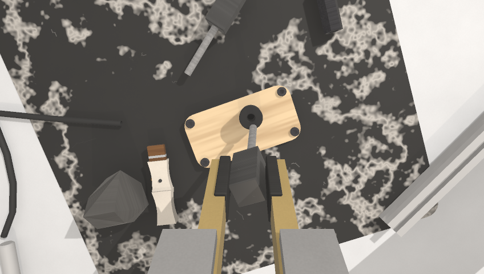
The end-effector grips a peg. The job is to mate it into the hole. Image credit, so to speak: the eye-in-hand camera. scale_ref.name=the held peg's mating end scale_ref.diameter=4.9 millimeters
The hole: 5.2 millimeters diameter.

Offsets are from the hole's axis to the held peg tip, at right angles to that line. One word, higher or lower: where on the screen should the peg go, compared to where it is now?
higher
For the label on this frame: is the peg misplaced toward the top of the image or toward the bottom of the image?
Bottom
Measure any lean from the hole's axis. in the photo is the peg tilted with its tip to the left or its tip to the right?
right
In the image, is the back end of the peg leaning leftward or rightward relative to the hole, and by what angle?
Leftward, 3°
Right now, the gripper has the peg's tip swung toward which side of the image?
Right
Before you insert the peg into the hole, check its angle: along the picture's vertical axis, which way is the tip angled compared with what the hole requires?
Up
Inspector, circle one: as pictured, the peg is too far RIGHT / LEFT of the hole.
Right
